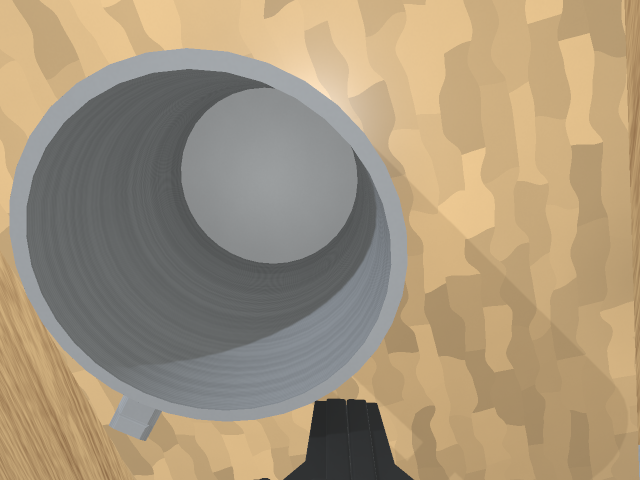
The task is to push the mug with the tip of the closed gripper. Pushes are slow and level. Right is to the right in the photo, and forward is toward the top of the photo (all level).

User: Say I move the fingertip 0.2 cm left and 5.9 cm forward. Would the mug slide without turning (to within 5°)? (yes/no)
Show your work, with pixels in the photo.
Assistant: The push goes from [344, 424] to [343, 259].
In the photo, it goes mostly up.
The center of mass is at [247, 216]. Projected to the push's height, it's at [226, 247].
The push's line passes right of the center of mass.
Pushing up, right of the center of mass, turns it counterclockwise.
Answer: no
